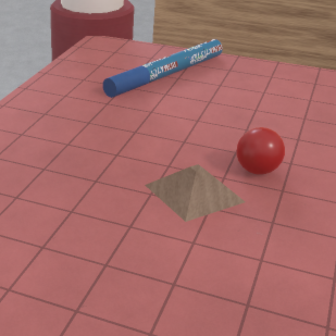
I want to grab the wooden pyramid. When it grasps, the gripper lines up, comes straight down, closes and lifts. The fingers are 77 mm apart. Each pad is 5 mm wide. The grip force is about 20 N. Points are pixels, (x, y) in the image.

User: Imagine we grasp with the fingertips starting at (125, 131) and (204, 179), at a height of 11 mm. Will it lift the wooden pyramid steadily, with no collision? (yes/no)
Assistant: no
